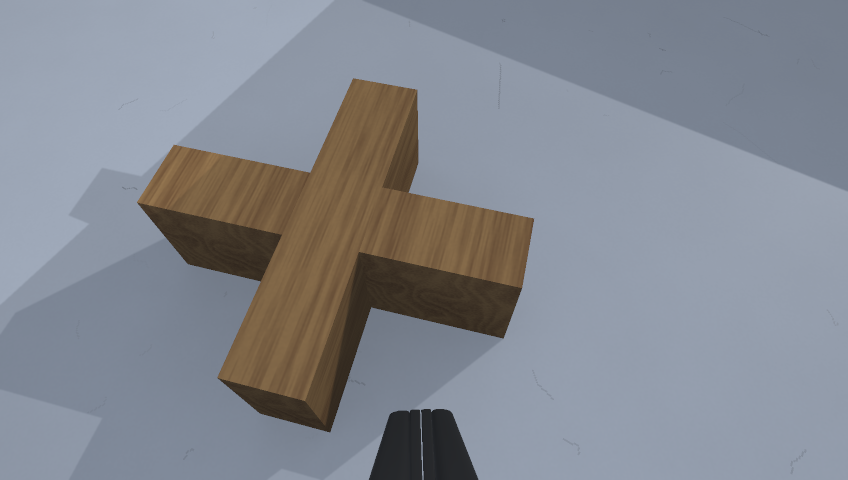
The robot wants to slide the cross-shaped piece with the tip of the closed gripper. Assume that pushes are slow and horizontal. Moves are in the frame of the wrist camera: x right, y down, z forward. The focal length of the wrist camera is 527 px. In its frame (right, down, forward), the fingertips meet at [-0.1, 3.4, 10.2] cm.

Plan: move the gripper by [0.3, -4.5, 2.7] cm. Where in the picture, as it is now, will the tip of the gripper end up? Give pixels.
[435, 195]

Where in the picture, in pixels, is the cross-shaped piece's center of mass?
[342, 243]

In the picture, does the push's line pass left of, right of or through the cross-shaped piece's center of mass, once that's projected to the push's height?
Right of it

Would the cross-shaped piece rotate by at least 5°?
Yes
